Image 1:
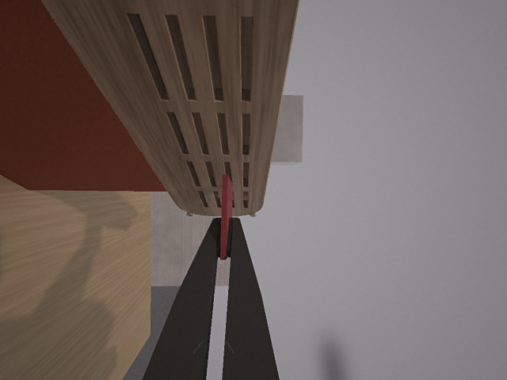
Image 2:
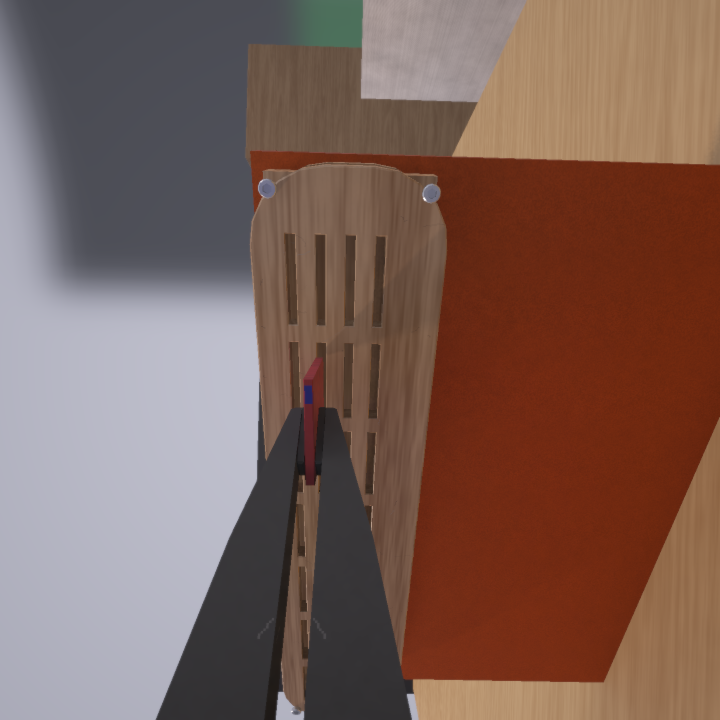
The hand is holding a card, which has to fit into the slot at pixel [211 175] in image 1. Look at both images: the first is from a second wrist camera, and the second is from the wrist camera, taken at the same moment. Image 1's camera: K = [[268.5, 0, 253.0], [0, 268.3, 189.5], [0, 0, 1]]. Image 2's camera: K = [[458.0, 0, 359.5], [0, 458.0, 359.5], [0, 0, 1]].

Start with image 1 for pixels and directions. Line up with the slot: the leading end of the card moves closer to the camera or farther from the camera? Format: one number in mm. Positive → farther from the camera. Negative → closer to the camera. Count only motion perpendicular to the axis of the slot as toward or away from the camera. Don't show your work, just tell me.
5
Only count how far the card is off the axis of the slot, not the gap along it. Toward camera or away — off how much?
5 mm toward the camera.
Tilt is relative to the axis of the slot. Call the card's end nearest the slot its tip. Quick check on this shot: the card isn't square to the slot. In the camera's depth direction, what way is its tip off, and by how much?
Toward the camera, 17°
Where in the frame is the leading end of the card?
[228, 179]
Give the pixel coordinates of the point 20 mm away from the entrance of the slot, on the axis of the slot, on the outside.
[208, 218]
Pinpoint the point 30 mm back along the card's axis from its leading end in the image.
[226, 251]
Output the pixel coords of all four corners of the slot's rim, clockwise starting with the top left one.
[204, 161], [210, 161], [216, 186], [211, 186]
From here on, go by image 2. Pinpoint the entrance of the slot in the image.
[348, 382]
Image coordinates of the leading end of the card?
[320, 399]
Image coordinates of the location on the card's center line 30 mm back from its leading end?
[309, 430]
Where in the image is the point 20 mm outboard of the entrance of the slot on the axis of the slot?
[346, 420]
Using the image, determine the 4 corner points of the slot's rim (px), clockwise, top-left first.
[344, 343], [353, 343], [351, 417], [343, 417]
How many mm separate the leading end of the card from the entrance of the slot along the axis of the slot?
4 mm
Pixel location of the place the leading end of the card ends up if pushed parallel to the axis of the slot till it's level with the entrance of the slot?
[321, 392]
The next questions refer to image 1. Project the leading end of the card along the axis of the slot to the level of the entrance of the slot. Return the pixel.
[228, 171]
